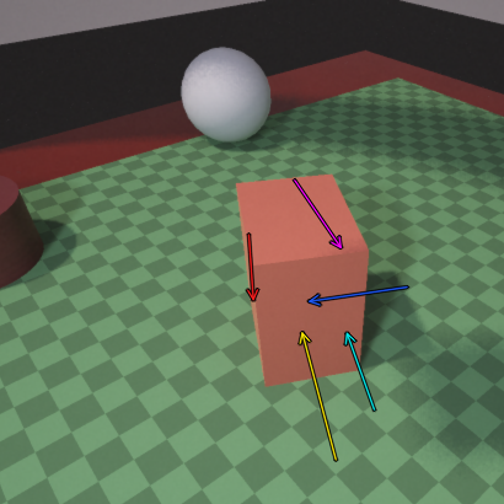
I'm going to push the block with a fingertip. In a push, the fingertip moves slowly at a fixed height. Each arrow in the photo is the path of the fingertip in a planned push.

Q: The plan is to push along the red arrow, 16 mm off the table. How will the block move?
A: It slides, and turns counterclockwise by about 25° (seen from above).
